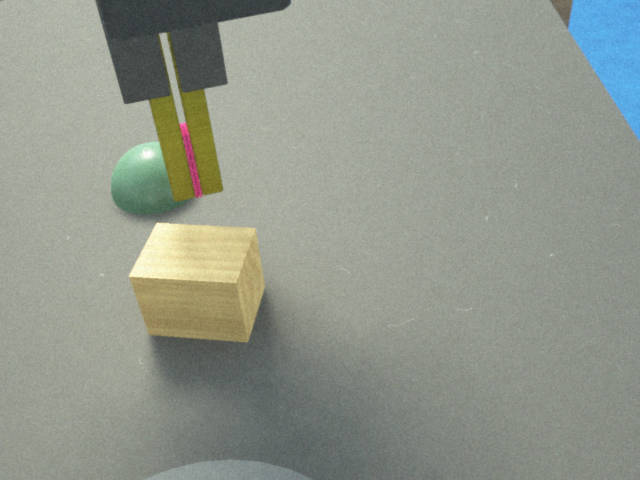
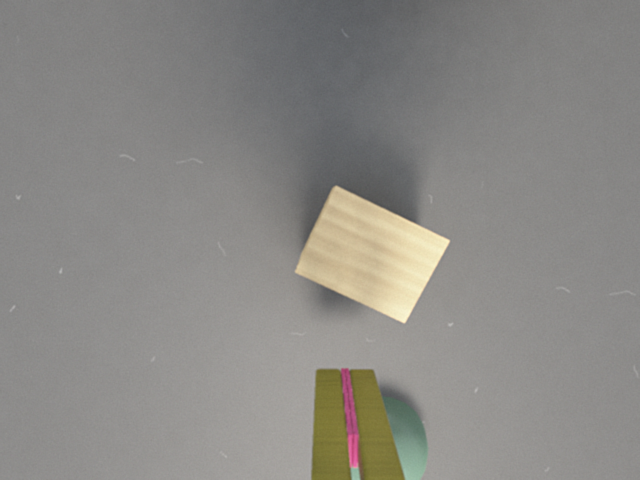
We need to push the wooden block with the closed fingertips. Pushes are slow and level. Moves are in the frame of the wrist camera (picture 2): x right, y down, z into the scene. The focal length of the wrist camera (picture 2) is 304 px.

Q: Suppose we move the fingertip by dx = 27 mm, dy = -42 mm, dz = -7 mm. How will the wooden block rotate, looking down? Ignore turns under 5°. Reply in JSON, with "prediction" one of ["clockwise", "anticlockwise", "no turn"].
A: {"prediction": "anticlockwise"}

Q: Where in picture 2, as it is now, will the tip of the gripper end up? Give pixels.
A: (407, 290)

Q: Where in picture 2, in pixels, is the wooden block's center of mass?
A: (364, 247)
